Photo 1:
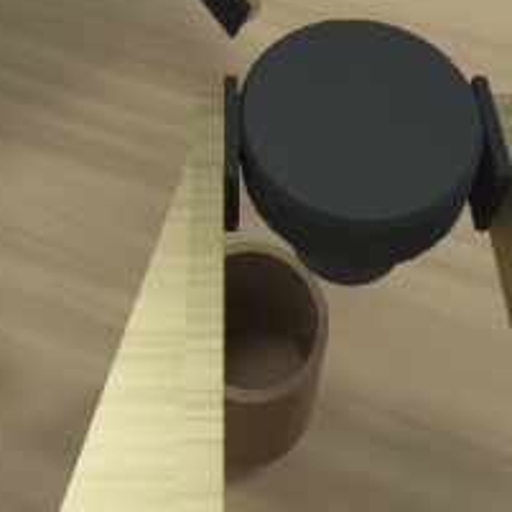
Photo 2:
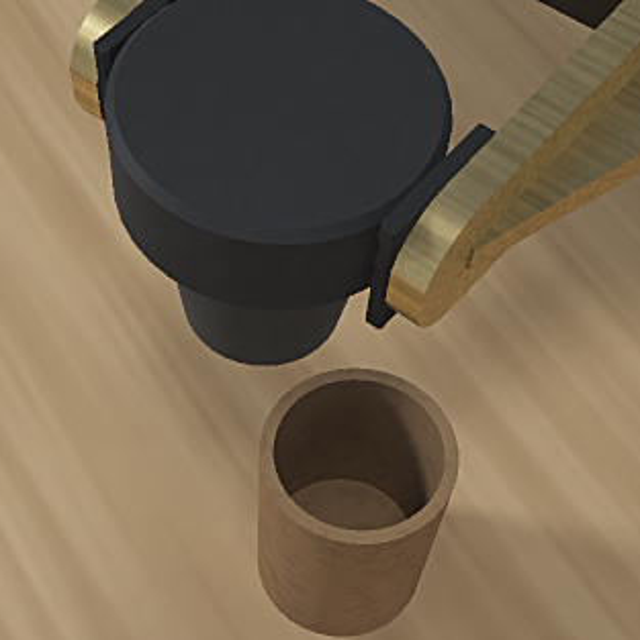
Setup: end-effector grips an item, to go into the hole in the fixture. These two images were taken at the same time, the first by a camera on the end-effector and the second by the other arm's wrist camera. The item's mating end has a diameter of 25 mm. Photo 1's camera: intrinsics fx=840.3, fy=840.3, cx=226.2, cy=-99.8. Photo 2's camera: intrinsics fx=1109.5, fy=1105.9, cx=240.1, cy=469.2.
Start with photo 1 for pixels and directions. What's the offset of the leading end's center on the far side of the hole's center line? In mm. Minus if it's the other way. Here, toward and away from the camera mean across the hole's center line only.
6.8
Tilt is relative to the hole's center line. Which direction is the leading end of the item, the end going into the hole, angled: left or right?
right
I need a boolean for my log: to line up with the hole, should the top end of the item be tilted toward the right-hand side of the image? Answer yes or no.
yes
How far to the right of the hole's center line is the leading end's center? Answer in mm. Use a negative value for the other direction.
14.7
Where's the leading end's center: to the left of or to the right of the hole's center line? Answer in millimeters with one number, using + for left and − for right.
-14.7
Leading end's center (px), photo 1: [346, 225]
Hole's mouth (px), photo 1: [251, 316]
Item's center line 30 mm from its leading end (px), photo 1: [356, 130]
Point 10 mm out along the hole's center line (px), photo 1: [252, 295]
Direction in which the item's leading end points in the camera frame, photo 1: [0.05, 0.73, 0.68]
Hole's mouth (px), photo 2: [358, 452]
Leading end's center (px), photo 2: [262, 297]
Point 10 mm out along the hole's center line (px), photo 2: [365, 419]
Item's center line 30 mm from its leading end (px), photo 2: [276, 134]
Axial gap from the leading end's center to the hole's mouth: 29.2 mm
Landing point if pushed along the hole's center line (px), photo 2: [260, 411]
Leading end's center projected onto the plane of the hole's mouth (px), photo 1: [331, 295]
